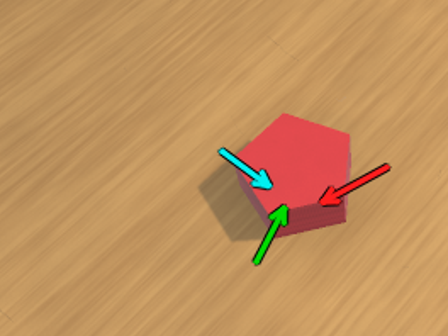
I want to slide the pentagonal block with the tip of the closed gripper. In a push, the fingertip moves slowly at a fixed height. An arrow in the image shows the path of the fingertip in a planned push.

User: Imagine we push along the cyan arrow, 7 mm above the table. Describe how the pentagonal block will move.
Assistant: It slides, and turns counterclockwise by about 30° (seen from above).
